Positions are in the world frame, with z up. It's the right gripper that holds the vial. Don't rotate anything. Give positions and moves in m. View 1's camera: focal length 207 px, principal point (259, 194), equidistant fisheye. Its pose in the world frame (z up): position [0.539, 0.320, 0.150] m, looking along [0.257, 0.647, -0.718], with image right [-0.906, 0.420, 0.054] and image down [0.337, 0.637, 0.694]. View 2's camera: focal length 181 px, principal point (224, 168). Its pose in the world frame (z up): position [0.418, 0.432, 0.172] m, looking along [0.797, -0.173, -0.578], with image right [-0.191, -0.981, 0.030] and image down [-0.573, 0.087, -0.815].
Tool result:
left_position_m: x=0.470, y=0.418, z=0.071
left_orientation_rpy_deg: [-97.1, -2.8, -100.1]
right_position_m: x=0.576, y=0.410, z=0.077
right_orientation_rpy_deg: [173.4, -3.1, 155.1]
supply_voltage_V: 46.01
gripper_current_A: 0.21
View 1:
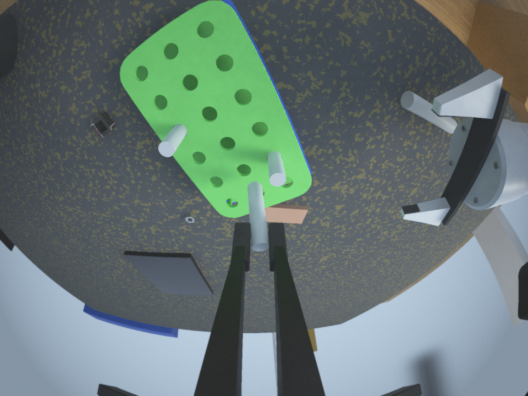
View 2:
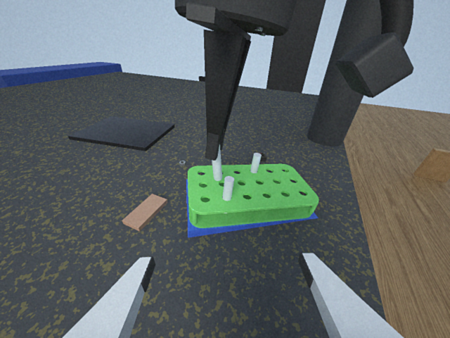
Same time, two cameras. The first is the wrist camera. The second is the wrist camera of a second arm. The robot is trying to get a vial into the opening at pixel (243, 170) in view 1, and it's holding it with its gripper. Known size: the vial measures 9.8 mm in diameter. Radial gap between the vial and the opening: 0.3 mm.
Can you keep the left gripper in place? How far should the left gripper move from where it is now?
x=0.000, y=0.000, z=0.000

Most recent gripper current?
0.21 A
